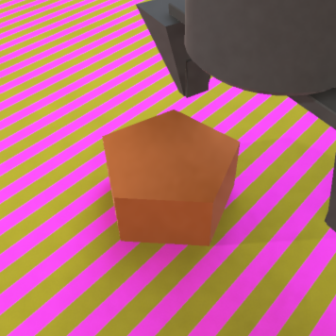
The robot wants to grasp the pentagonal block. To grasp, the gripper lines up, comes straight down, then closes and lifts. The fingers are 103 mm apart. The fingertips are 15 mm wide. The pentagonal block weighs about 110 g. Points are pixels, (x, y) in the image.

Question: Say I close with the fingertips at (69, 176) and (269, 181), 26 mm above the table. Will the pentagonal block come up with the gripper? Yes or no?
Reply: Yes
